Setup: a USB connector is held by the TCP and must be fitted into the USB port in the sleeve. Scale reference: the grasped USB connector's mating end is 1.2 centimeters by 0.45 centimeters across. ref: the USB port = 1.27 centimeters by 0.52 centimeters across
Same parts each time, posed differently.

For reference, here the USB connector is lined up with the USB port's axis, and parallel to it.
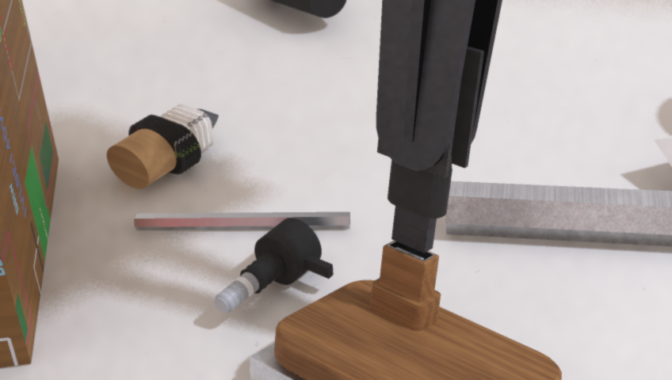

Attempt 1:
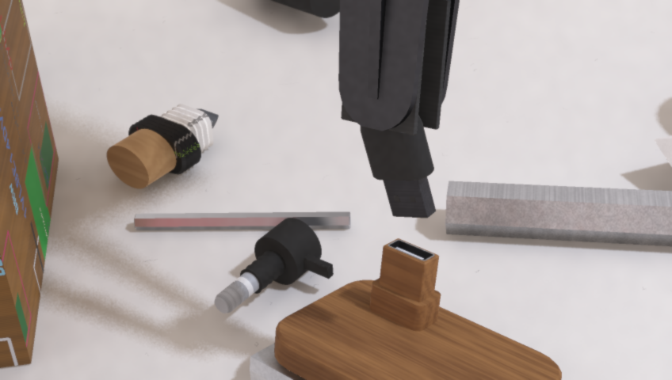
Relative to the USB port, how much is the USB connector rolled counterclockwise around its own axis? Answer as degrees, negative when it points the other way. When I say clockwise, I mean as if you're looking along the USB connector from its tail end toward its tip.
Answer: 1

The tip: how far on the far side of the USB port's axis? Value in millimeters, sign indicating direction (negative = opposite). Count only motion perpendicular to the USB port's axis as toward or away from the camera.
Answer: -14.8

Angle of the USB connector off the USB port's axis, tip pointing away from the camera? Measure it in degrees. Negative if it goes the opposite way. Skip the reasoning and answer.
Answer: -1

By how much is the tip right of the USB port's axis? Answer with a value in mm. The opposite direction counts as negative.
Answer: -0.3

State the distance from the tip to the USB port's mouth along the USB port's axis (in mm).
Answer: 18.5 mm

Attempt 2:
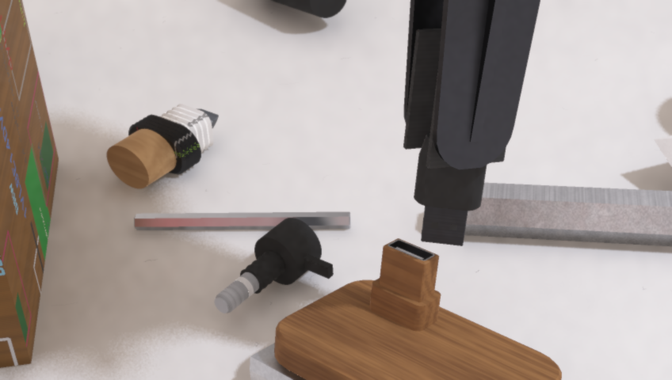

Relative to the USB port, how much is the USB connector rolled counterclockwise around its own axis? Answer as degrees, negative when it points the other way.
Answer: 34

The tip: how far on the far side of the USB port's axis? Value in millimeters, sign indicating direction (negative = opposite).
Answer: -4.3

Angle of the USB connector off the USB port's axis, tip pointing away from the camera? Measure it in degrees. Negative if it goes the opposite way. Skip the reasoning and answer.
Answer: 0

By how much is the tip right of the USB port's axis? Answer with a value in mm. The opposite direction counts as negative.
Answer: 8.4

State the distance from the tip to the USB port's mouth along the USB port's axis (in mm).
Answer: 6.4 mm

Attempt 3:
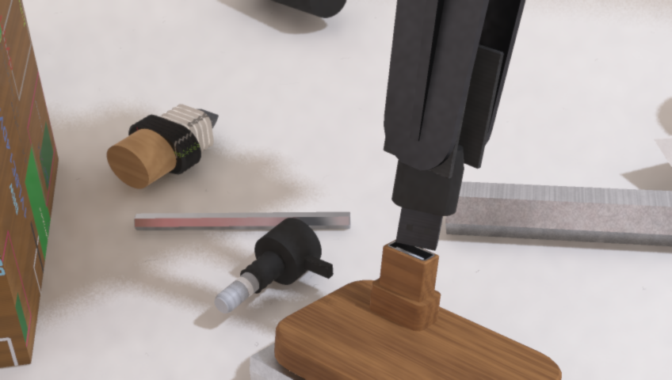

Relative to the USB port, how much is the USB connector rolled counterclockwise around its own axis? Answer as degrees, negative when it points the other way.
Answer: 26

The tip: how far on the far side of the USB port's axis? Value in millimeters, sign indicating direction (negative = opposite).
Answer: 0.7

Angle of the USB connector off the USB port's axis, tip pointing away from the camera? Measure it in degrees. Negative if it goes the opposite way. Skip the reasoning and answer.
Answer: -2

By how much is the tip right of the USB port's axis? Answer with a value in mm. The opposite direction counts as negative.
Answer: 1.3

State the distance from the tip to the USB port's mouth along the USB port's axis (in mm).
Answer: 1.9 mm
